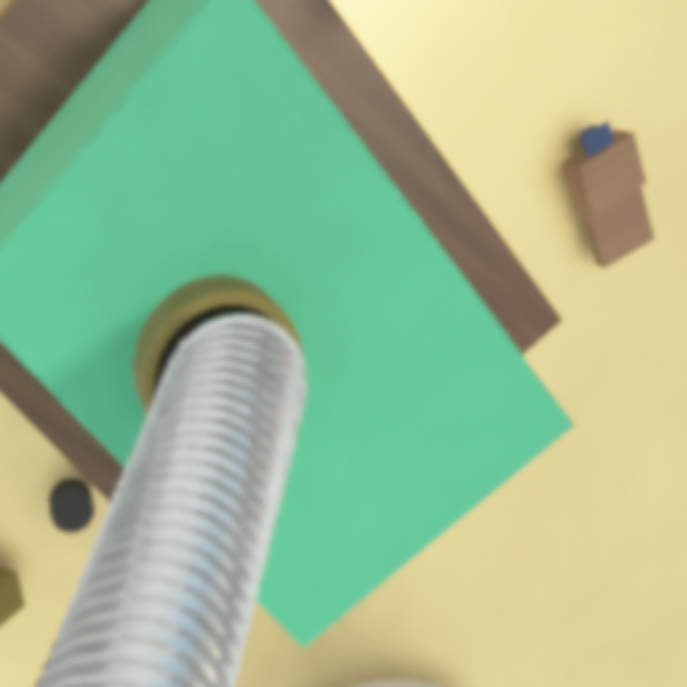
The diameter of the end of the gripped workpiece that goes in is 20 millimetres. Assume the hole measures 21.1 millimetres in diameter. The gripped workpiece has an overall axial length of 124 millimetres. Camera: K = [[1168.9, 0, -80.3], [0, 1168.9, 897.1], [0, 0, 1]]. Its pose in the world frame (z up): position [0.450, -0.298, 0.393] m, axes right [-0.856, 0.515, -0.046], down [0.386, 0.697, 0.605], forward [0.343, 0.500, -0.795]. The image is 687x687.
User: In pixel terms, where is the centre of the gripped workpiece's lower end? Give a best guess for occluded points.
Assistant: (236, 383)
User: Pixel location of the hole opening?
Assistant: (221, 378)
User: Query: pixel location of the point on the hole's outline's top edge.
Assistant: (232, 303)
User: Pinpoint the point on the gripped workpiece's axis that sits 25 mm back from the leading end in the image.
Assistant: (209, 465)
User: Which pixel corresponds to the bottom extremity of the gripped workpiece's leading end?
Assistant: (228, 443)
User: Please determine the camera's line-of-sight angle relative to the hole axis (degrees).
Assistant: 16.9
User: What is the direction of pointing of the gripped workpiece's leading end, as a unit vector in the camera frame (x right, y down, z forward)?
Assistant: [0.31, -0.71, 0.63]
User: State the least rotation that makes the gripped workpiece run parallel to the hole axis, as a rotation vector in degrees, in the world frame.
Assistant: [1, -19, 0]
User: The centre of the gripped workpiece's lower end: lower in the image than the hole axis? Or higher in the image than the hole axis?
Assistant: higher
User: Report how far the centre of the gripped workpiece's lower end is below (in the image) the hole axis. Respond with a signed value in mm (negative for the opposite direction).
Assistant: -3.0
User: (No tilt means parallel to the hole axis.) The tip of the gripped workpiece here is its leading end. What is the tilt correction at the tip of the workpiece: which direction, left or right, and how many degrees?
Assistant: Left, 15.7°
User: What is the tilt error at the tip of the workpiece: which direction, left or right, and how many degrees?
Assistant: Right, 15.7°
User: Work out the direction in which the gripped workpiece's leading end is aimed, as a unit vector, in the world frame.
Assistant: [-0.32, -0.01, -0.95]
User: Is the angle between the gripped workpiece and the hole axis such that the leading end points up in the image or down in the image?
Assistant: up
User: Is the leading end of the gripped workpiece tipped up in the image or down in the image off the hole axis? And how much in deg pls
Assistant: 10.4° up
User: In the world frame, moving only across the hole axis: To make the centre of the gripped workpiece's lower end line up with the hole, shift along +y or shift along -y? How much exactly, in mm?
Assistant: 2.9 mm +y
